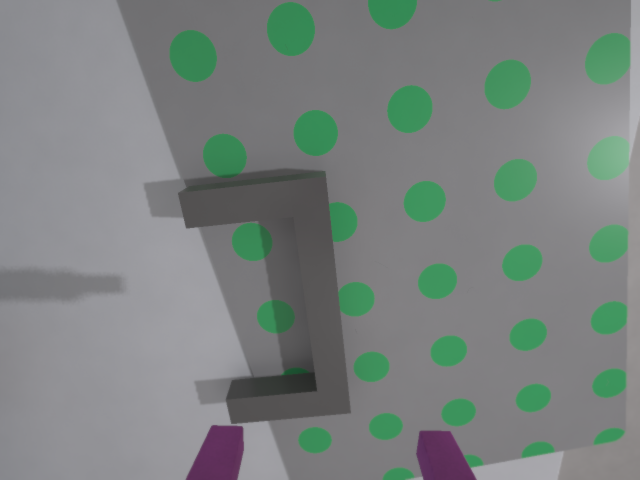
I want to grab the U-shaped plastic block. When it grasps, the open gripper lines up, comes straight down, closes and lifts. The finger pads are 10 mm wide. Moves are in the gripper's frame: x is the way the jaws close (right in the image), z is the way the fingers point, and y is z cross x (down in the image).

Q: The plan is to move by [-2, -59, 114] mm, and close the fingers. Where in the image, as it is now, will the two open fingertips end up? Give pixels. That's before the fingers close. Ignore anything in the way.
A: [275, 181] and [375, 185]

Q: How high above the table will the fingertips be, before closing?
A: 4 mm

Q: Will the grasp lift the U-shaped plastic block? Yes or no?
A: No

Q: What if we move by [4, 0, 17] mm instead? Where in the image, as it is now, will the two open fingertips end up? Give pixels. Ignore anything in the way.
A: [263, 400] and [417, 403]

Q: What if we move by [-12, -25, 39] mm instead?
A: [228, 305] and [369, 309]

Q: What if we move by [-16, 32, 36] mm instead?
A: [223, 428] and [350, 431]

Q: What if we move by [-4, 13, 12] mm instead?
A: [240, 439] and [394, 443]

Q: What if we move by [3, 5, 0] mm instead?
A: [253, 451] and [425, 455]

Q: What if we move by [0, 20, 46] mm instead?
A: [264, 389] and [387, 392]
